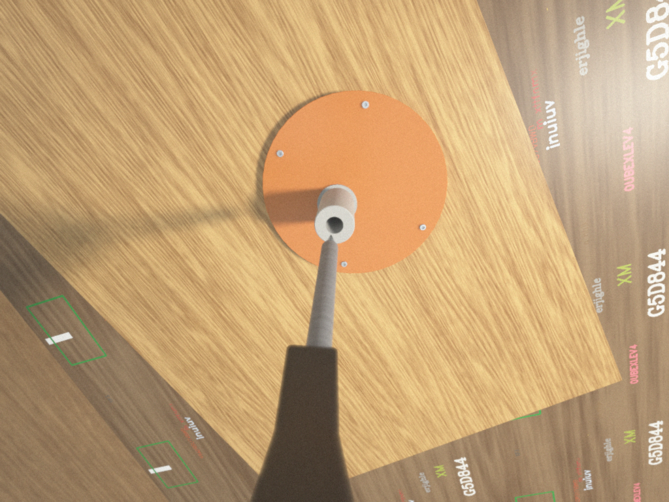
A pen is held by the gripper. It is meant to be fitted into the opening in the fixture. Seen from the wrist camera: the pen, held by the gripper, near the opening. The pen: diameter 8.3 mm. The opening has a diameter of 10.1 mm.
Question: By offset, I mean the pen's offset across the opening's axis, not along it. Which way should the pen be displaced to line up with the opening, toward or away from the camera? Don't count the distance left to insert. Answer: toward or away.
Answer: toward
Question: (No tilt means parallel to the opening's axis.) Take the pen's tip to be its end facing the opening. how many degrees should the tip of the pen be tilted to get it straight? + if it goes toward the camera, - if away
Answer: -3.5°
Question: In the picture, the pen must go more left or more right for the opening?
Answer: More right
